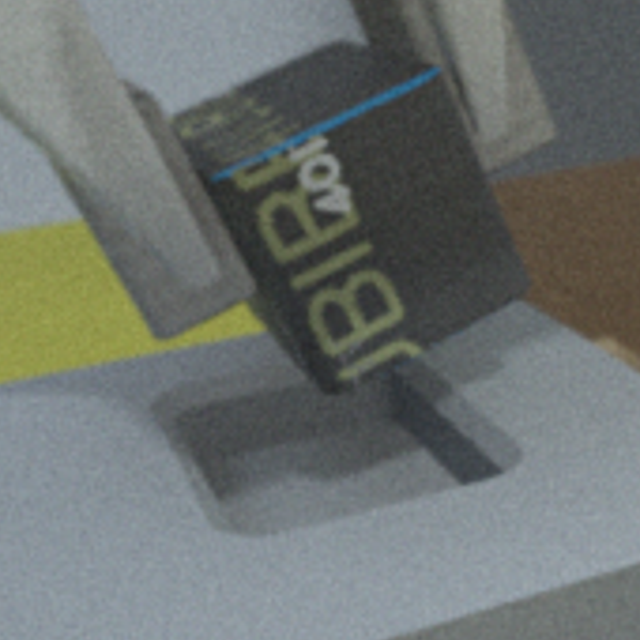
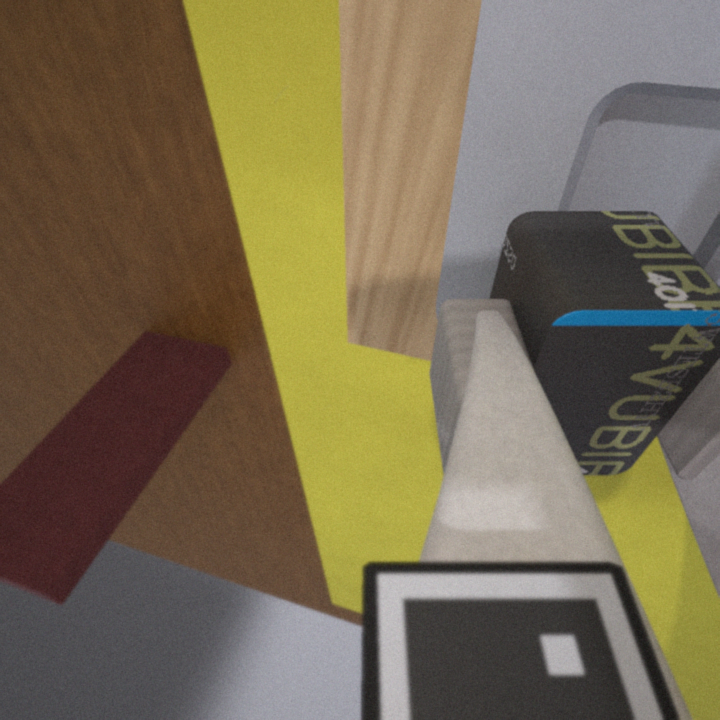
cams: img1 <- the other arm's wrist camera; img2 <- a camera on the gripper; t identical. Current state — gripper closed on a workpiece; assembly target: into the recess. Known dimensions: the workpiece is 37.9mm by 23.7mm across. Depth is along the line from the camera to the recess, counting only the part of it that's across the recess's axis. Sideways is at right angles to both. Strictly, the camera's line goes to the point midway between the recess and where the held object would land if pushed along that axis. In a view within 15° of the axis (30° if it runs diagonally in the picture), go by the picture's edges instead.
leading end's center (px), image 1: (381, 298)
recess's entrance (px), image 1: (324, 425)
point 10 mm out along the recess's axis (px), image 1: (309, 331)
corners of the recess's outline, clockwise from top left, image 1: (164, 394), (385, 347), (514, 463), (241, 533)
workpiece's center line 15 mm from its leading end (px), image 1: (320, 175)
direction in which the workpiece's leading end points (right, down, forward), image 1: [0.33, 0.82, 0.47]
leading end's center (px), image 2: (552, 307)
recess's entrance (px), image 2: (644, 231)
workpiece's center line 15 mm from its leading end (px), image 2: (579, 367)
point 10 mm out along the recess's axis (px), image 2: (650, 263)
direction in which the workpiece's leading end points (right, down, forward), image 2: [0.00, -0.72, 0.69]
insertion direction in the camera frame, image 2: [0.30, -0.69, 0.66]
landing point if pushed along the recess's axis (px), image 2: (553, 282)
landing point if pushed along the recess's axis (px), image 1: (390, 366)

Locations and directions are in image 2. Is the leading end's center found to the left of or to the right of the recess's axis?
left

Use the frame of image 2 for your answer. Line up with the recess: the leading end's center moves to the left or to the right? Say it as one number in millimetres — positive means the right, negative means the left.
+15

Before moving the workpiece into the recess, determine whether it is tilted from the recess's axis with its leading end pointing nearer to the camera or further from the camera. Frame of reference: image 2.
nearer

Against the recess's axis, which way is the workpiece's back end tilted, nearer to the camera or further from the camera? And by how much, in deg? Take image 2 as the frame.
7° further

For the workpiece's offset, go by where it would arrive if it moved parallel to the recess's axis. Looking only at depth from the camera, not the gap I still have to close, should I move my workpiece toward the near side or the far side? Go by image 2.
Toward the near side.

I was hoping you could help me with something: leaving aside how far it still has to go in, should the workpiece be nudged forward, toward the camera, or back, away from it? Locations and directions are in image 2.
forward

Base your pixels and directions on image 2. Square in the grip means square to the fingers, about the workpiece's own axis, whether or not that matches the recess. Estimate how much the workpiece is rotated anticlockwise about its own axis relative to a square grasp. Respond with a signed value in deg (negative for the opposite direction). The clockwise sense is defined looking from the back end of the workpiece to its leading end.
0

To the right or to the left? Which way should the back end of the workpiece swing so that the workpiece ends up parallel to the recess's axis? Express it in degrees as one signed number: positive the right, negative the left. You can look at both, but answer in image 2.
-16

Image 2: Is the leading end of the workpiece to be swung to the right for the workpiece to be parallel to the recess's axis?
yes

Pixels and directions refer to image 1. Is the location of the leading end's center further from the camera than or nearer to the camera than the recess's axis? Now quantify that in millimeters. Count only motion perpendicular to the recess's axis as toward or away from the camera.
15 mm further

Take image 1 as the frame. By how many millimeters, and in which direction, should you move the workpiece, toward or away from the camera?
15 mm toward the camera
